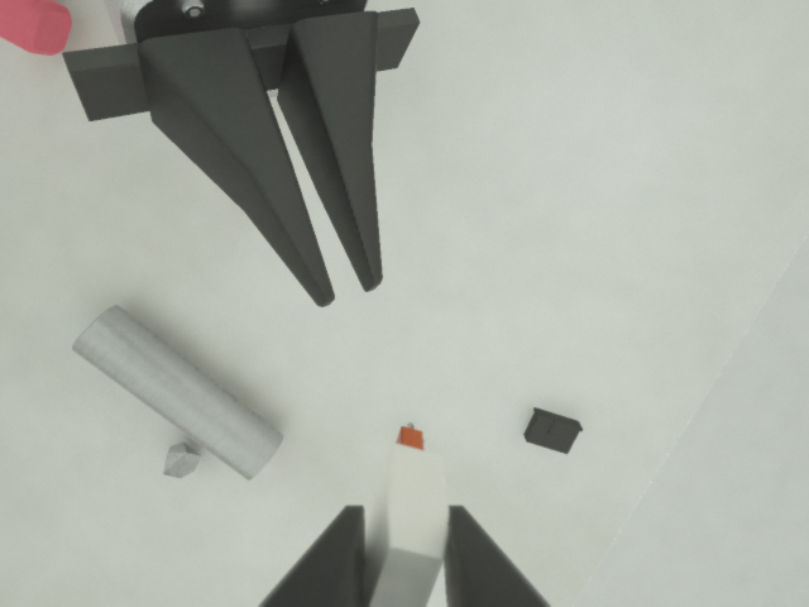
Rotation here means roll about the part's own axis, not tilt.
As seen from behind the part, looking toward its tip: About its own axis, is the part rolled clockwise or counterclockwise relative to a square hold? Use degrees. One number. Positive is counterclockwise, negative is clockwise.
-17
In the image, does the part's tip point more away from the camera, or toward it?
away
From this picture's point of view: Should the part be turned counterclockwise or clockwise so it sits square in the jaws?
counterclockwise
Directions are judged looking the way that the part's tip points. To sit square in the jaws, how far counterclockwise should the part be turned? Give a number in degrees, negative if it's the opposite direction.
17
